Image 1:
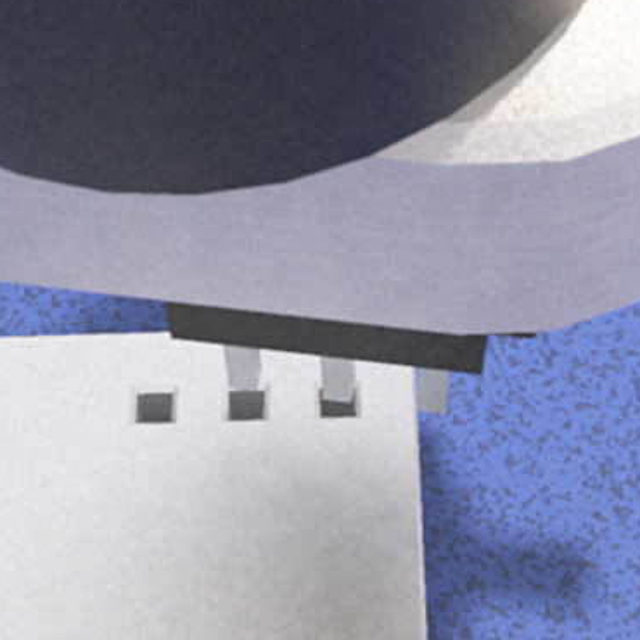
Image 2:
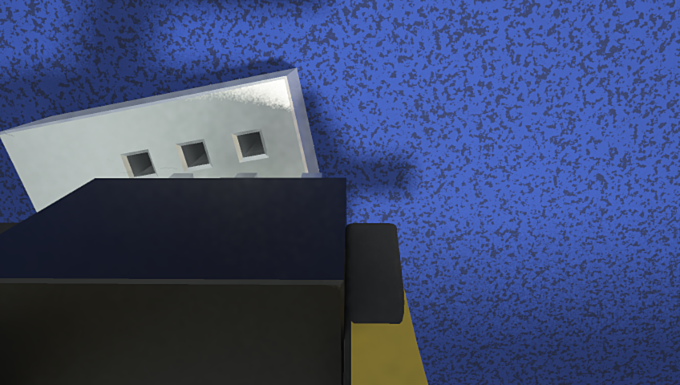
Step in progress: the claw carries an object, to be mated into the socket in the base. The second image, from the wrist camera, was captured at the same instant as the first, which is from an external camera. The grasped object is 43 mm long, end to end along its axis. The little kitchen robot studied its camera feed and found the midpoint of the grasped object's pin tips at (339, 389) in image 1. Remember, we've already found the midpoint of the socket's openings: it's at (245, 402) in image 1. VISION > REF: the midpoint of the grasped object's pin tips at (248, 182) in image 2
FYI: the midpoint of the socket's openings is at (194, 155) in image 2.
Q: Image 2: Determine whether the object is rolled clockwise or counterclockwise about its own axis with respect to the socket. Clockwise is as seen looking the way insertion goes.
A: Clockwise

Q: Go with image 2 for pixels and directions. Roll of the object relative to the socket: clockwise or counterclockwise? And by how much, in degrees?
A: Clockwise, 10 degrees

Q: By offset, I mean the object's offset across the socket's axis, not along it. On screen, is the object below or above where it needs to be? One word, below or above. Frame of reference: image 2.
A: below

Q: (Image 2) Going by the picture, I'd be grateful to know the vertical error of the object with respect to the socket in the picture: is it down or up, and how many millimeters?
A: Down, 2.3 mm

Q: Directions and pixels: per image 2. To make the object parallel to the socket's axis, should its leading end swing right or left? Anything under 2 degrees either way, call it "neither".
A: neither

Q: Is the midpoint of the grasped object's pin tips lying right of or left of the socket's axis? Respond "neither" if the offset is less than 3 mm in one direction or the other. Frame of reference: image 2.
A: Right

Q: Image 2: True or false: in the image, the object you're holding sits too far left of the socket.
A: False
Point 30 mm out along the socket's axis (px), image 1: (226, 260)
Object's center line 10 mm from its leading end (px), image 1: (336, 342)
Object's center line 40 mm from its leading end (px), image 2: (157, 320)
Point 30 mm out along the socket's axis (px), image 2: (120, 216)
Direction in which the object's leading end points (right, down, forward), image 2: [0.03, -0.37, 0.93]
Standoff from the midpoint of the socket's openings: 9.2 mm
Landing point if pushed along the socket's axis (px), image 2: (258, 166)
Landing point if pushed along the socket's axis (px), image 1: (341, 429)

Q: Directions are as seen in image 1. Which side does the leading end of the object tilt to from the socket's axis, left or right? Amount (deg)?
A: 0 degrees
